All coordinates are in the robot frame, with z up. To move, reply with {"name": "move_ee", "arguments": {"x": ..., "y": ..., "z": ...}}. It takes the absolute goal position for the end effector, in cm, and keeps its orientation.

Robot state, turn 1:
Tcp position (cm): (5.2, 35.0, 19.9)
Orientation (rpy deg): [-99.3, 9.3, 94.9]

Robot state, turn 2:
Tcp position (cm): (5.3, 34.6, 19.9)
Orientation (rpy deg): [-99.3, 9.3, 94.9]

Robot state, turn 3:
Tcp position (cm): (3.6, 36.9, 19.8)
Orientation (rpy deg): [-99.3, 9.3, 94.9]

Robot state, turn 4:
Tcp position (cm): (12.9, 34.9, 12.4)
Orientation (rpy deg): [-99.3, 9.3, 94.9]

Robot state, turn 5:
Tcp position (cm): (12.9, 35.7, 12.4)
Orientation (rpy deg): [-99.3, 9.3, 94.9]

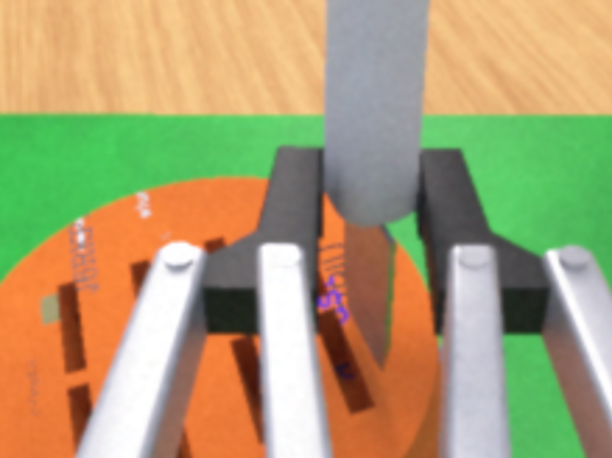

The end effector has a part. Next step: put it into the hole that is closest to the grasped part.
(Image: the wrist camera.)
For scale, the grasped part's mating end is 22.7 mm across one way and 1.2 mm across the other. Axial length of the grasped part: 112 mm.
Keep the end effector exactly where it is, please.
{"name": "move_ee", "arguments": {"x": 12.9, "y": 35.7, "z": 12.4}}
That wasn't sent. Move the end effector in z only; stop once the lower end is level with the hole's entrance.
{"name": "move_ee", "arguments": {"x": 12.9, "y": 35.7, "z": 12.2}}
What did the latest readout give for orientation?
[-99.3, 9.3, 94.9]
